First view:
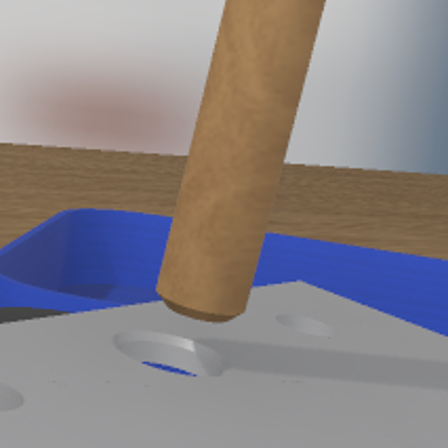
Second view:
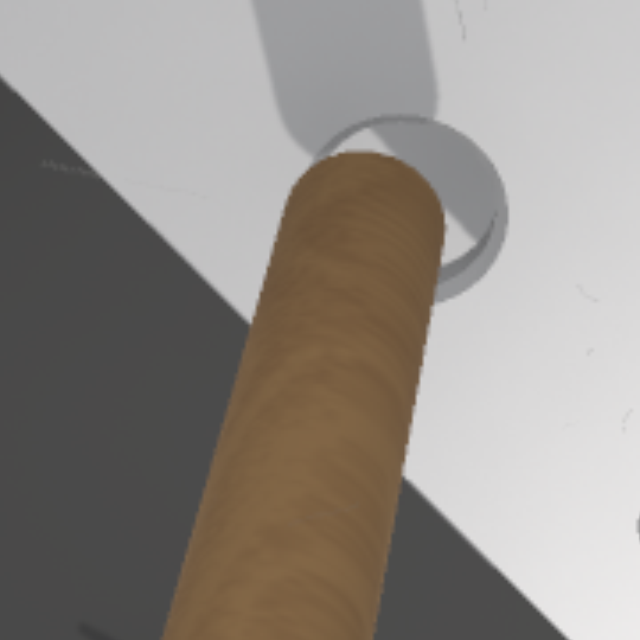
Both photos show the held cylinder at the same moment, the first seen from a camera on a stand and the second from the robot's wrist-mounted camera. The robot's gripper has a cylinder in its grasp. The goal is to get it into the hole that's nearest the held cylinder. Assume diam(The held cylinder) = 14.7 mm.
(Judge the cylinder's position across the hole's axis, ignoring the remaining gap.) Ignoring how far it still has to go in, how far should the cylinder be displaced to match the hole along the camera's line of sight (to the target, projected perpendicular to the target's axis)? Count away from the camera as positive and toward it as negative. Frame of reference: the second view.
+2.6 mm
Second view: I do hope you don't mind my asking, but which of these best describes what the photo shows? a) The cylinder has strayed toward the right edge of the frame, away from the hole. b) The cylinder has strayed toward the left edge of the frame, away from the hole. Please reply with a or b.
b
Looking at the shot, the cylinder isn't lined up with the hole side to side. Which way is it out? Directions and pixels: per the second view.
Left
